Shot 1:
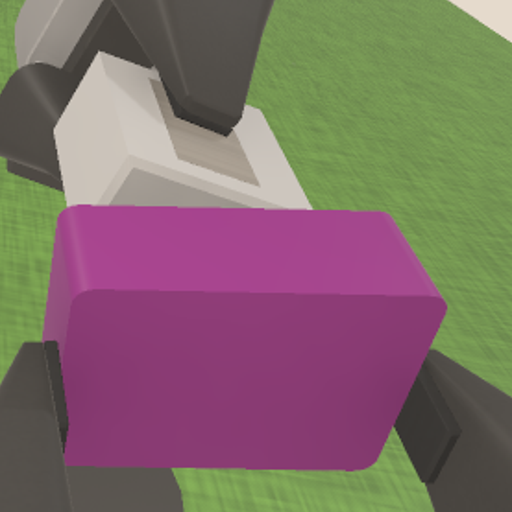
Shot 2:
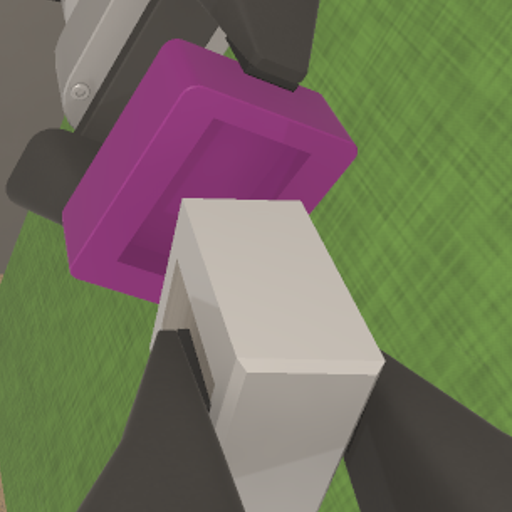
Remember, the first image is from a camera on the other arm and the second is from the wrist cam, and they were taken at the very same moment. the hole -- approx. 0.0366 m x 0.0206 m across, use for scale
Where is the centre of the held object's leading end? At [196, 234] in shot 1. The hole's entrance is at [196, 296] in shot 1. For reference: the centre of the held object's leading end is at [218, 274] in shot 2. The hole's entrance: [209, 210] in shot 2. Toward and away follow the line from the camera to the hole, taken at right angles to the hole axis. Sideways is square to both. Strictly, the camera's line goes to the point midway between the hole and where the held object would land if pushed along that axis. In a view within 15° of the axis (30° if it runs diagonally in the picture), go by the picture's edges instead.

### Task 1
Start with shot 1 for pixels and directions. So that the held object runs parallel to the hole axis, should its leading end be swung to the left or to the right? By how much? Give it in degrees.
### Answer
0 deg
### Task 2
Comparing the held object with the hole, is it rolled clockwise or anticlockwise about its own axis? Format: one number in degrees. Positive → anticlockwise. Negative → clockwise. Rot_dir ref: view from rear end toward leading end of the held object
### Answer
20
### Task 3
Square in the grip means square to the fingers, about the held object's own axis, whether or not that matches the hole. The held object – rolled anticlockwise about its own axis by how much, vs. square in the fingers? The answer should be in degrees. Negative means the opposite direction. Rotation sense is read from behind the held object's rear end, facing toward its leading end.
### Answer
-2
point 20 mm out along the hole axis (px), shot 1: [170, 214]
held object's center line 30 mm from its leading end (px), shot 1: [160, 133]
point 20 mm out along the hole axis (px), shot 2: [237, 284]
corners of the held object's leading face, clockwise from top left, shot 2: [186, 199], [289, 202], [246, 340], [156, 338]
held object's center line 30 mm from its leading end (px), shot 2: [269, 416]
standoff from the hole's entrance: 14.4 mm
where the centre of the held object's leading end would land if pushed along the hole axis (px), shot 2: [199, 221]
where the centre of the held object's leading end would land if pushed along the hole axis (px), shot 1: [217, 295]
